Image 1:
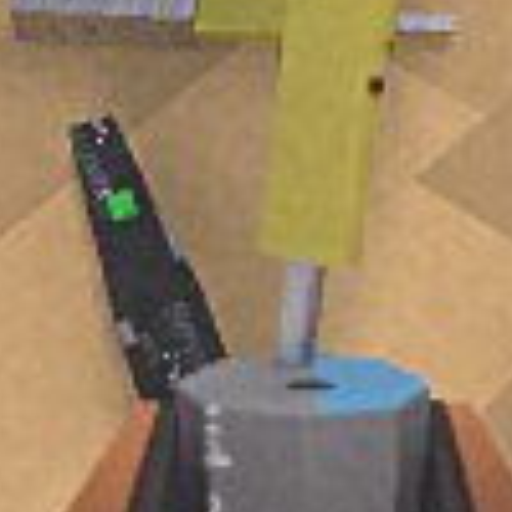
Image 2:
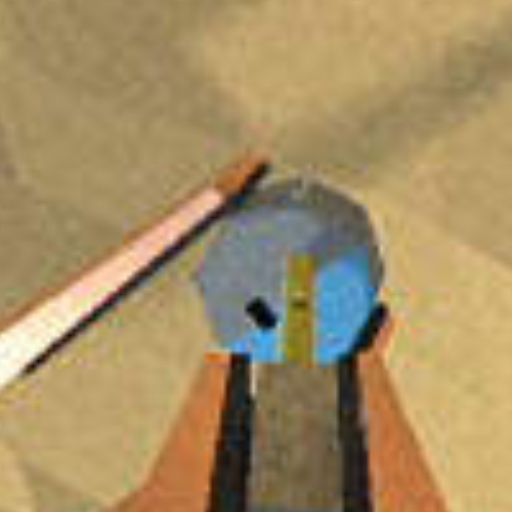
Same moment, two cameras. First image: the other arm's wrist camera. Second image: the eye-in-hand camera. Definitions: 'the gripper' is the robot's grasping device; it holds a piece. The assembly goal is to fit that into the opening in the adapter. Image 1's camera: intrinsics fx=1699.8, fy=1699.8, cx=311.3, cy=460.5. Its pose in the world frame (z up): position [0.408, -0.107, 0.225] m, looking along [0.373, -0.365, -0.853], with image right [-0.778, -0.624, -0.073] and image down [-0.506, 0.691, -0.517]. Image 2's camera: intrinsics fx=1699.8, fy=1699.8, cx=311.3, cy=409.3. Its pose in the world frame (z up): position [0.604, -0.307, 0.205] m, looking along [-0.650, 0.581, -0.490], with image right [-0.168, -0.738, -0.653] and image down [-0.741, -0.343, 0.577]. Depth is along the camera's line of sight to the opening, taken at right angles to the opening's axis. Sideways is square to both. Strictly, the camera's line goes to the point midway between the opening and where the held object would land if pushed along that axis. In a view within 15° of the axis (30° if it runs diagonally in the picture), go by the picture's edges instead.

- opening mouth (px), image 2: (262, 314)
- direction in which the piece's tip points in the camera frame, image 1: [-0.12, 0.97, 0.21]
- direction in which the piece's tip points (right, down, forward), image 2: [0.00, -0.39, 0.92]
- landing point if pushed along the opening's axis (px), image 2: (297, 271)

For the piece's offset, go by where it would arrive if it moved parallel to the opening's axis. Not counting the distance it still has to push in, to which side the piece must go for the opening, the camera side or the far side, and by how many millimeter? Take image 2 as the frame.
To the far side, 7.3 mm.
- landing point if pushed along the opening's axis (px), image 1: (294, 368)
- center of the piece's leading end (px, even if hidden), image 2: (296, 273)

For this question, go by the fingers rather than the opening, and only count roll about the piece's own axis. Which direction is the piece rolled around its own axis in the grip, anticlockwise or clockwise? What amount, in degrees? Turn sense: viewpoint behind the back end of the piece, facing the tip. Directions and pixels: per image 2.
Hard to tell from this view: somewhere between 38 degrees clockwise and 3 degrees anticlockwise. A closer look or another angle would help.
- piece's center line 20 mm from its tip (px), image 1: (320, 154)
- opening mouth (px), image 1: (309, 385)

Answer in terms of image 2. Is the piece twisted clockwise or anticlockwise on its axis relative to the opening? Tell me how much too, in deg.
Unclear from this view: somewhere between 79 degrees clockwise and 38 degrees clockwise. A closer look or another angle would help.
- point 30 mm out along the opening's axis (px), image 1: (309, 54)

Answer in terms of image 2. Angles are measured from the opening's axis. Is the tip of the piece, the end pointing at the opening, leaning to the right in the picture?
No

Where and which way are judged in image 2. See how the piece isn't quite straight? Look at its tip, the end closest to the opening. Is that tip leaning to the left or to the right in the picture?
Left
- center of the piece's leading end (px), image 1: (294, 361)
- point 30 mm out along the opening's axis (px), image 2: (223, 386)
